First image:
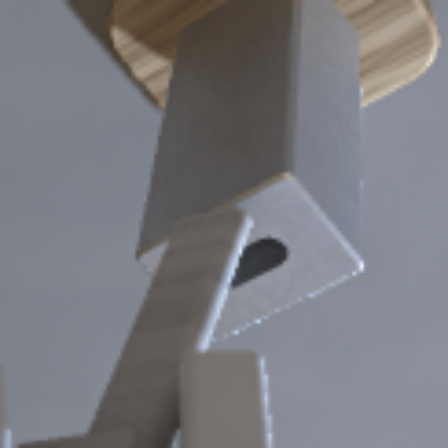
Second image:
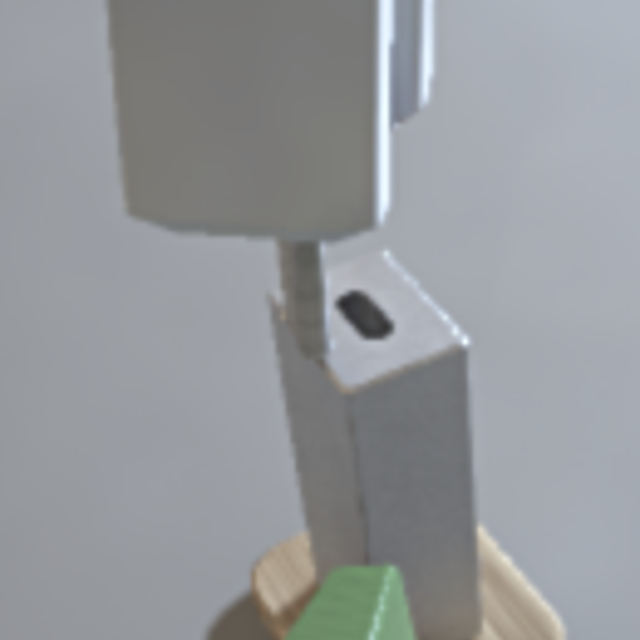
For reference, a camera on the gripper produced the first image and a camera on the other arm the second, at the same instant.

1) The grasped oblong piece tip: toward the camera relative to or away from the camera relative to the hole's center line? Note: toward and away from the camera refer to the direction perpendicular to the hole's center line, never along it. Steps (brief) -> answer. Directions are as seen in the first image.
The first image: leading end at (212, 225), hole at (248, 263)
The second image: leading end at (307, 329), hole at (364, 315)
Let g be the gap along the axis, d the offset away from the first image's camera, and s the offset to the right in the first image
s ≈ -3.4 mm
In the first image it looks -2.9 mm out along the axis: 0.62 g + 0.78 d + 0.02 s = -2.9
In the second image it looks -0.6 mm out along the axis: 0.78 g - 0.18 d + 0.6 s = -0.6
Solving: g = 0.9 mm, d = -4.3 mm
So: Toward

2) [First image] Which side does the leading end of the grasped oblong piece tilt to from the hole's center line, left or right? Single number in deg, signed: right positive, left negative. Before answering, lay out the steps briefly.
Leading end at (212, 225)
20 mm back along its center line: (145, 396)
If it were straight, that would be at (192, 388)
The difference has a component of 46.3 px left
At about 13.52 px/mm, that's 46.3 / 13.52 = 3.4 mm
Its rear end leans asin(3.4 / 20) = 10° that way, so its leading end points right
So: 10

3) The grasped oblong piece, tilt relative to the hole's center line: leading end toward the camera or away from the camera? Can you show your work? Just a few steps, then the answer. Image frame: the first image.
If it were straight, the grasped oblong piece would be seen about 37° from end-on
It's seen about 43° from end-on
Its rear end leans 43 - 37 = 6° away from the camera, so its leading end points toward the camera
So: Toward

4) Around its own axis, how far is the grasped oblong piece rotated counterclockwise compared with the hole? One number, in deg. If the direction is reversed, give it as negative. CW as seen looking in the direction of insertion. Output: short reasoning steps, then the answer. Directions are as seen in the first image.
Across its leading end, its midline runs from (177, 233) to (249, 217)
Matched to the hole, that would run from (181, 238) to (245, 212)
So it's rolled about 9° clockwise
So: -9

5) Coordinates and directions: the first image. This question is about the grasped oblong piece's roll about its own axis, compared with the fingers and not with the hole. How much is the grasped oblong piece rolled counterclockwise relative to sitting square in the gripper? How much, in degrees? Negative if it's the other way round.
29
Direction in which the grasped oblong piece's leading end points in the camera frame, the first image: [0.29, -0.59, 0.75]
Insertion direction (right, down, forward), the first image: [0.12, -0.55, 0.83]
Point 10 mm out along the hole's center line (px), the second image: (355, 223)
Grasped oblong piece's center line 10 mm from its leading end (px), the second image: (300, 251)
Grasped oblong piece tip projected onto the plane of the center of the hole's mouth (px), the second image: (308, 336)
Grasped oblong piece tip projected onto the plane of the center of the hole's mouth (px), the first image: (213, 219)

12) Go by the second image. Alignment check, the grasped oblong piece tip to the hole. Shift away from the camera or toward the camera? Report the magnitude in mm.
Away, 1.9 mm

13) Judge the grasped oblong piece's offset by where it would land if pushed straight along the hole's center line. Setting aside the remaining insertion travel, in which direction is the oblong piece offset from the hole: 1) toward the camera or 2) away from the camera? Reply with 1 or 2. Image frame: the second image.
1
